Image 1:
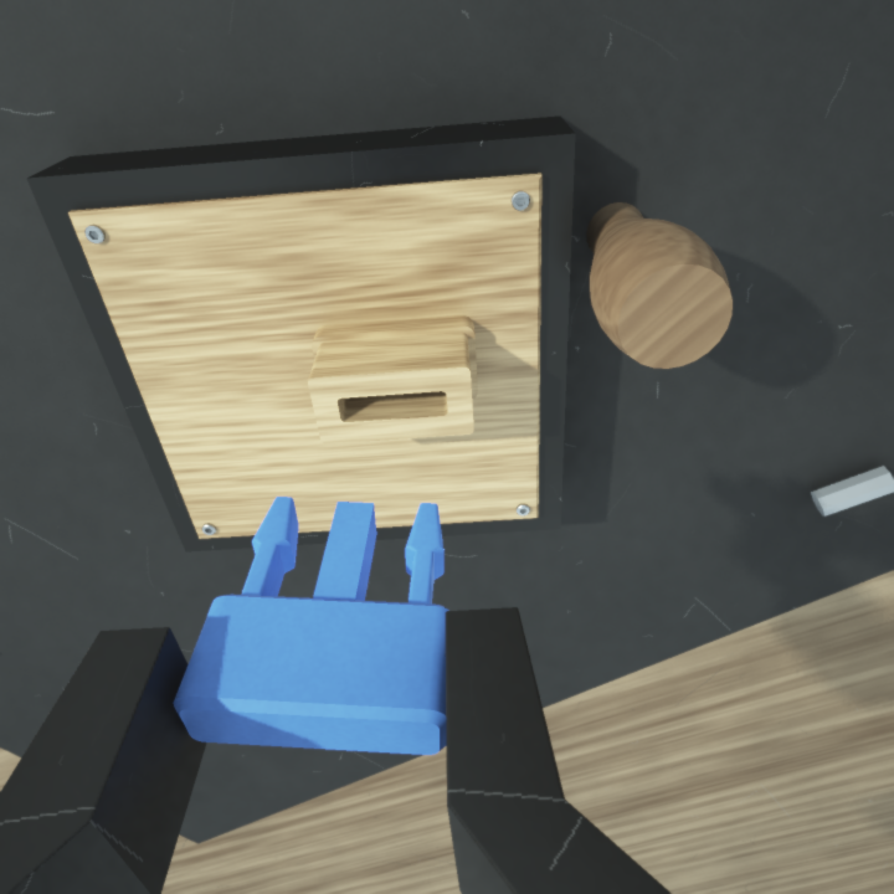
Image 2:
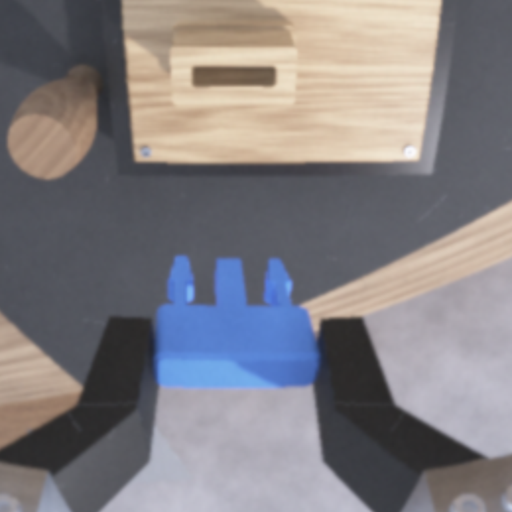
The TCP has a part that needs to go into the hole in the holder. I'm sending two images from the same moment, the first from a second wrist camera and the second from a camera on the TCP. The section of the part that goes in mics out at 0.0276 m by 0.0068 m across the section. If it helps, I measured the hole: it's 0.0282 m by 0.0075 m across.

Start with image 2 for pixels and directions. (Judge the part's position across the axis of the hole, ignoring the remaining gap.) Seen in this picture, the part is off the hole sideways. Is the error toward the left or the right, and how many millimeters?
Toward the left, 1 mm
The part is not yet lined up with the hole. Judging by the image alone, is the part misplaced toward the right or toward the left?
Toward the left
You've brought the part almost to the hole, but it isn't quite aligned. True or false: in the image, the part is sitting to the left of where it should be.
True
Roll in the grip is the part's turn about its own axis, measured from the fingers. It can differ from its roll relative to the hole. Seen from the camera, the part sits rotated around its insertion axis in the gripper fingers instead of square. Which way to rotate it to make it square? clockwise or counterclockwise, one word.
counterclockwise
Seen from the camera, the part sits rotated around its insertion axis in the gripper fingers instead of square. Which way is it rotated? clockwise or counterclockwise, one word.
clockwise
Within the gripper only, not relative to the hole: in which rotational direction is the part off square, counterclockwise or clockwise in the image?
Clockwise
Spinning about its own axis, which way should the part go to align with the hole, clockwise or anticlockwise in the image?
It should go anticlockwise.
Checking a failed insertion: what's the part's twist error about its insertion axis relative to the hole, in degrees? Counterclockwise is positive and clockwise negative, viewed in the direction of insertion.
-5°
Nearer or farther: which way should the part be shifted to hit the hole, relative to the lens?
Nearer
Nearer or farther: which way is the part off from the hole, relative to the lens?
Farther
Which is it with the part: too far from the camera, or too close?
Too far from the camera, 23 mm.
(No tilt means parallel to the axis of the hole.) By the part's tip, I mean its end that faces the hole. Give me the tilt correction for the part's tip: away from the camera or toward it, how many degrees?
Toward the camera, 5°
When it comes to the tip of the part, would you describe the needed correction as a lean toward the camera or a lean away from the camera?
Toward
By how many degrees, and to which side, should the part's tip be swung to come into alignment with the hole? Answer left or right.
4 degrees, right
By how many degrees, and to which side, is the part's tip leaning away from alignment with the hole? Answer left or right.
4 degrees, left
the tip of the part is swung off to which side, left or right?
left
